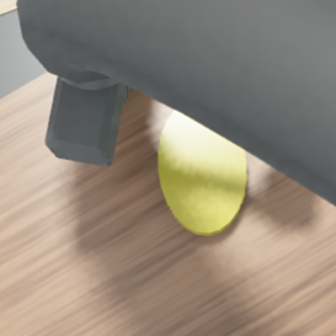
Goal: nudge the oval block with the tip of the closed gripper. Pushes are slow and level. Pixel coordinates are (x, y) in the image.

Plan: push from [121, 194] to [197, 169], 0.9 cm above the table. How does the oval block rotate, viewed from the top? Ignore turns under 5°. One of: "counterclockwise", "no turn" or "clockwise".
no turn
